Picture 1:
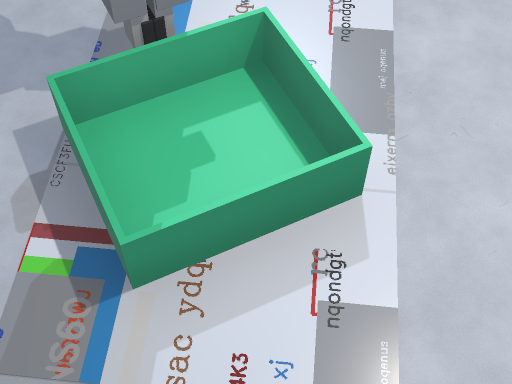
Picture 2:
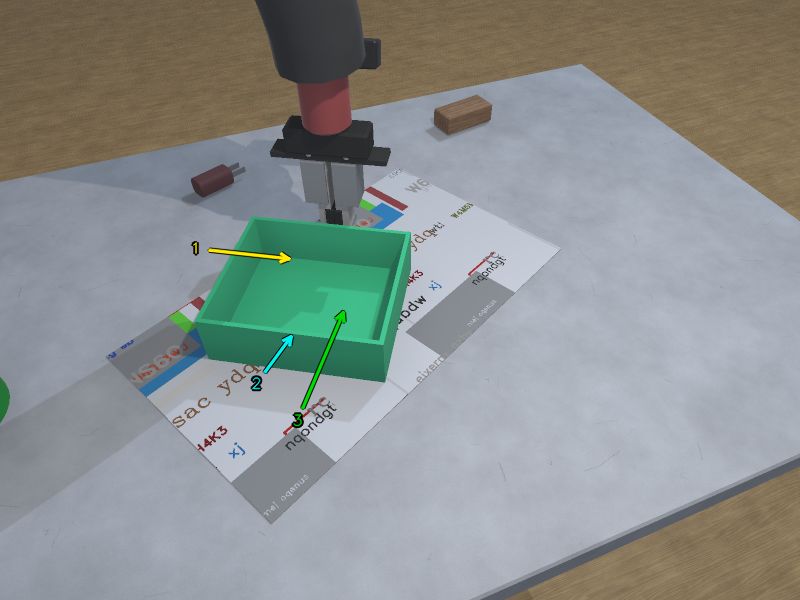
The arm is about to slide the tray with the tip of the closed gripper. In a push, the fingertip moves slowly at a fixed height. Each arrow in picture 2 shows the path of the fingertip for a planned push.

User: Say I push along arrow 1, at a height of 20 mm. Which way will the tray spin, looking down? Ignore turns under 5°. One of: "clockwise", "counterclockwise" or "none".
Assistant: clockwise
